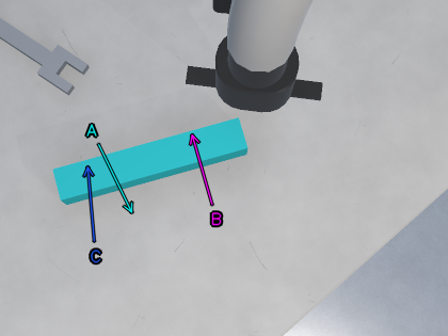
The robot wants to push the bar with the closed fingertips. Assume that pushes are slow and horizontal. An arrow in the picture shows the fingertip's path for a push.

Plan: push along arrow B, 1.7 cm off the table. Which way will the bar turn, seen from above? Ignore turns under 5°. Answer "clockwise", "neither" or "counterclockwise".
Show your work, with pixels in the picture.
The push goes from (212, 204) to (192, 135).
In the picture, it goes mostly up.
The center of mass is at (151, 161).
The push's line passes right of the center of mass.
Pushing up, right of the center of mass, turns it counterclockwise.
Answer: counterclockwise
